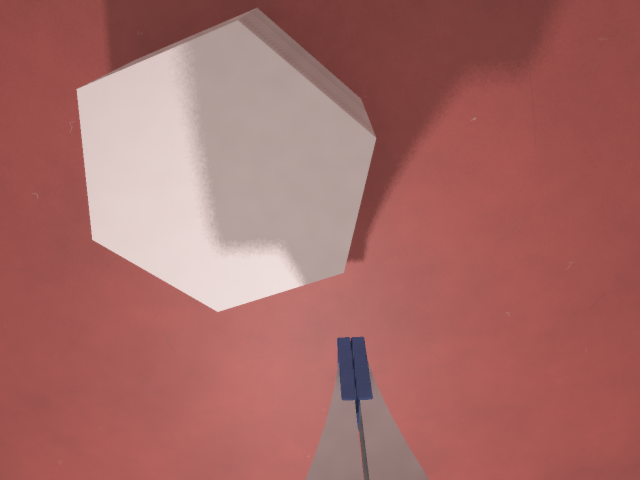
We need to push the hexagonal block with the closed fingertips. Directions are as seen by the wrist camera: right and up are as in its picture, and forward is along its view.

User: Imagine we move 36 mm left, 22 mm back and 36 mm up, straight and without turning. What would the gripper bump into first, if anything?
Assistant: The hexagonal block

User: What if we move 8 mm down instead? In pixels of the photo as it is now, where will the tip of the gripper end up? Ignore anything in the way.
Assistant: (350, 373)

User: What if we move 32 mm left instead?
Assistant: (264, 352)

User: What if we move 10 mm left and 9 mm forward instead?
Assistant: (324, 346)
